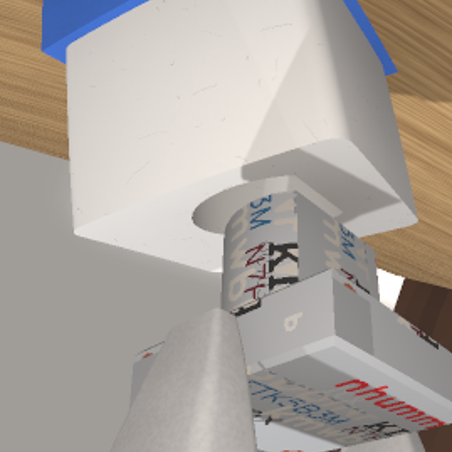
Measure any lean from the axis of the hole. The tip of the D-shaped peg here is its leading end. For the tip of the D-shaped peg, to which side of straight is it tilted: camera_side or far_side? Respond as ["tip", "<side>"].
["tip", "far_side"]
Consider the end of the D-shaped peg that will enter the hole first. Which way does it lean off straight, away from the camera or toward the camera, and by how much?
Away from the camera, 19°
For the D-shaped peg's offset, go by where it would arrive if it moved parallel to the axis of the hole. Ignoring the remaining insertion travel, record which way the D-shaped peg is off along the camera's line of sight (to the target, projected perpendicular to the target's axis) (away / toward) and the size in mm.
Away, 3.1 mm
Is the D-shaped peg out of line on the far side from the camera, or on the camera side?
On the far side from the camera, 3.1 mm.
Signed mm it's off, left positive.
-4.7 mm
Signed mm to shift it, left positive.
4.7 mm
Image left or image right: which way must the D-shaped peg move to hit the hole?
Image left
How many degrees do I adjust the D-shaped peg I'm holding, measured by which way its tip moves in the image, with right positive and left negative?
-6°
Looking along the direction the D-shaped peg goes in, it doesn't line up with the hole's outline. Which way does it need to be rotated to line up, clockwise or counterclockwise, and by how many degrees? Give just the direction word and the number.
clockwise 15
